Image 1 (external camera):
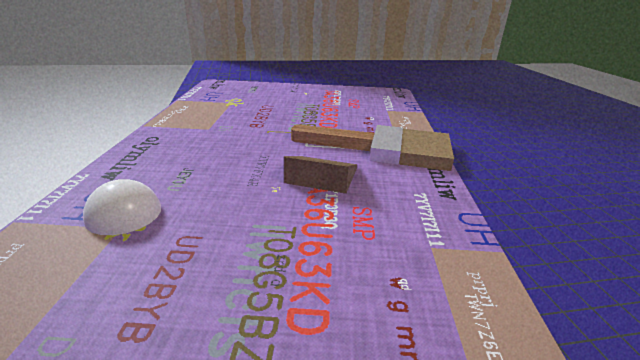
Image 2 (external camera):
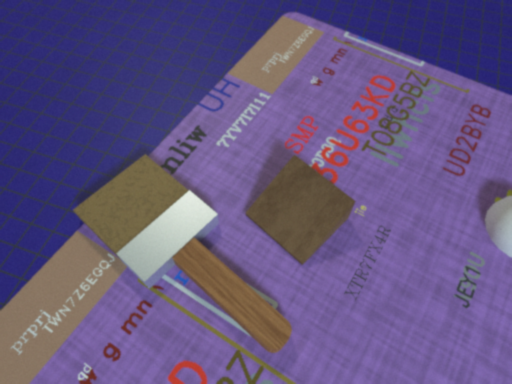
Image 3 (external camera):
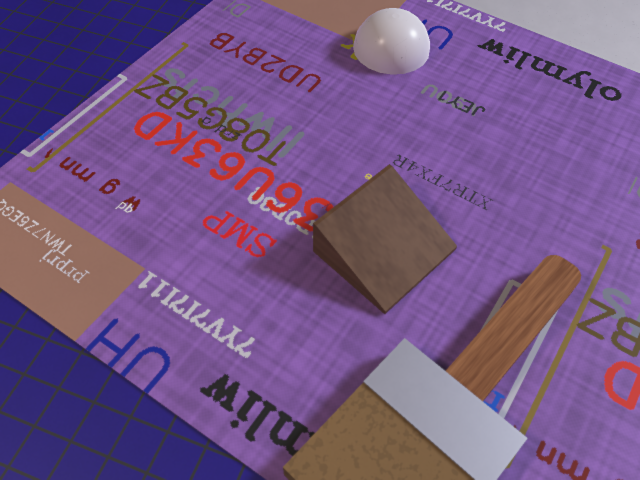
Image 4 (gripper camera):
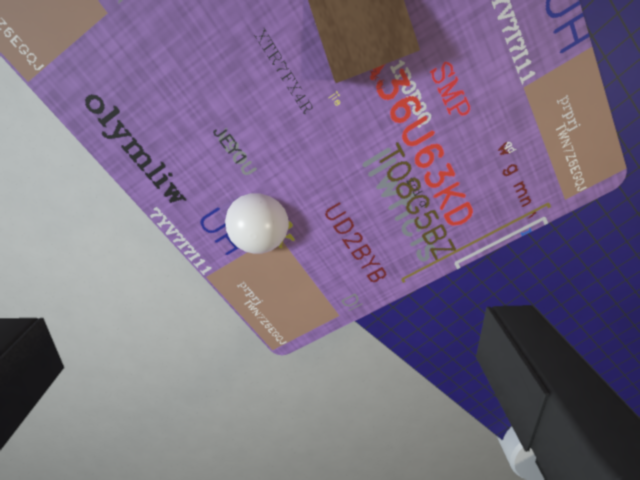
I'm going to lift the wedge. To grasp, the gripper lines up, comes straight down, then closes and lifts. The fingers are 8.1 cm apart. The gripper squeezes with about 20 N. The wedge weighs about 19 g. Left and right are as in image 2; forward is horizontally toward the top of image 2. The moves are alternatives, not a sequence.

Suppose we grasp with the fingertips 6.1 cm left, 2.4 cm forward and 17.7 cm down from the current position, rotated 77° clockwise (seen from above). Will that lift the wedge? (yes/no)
no

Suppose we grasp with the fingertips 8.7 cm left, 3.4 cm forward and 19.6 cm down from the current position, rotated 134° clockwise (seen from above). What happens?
A finger hits the wedge on the way in.
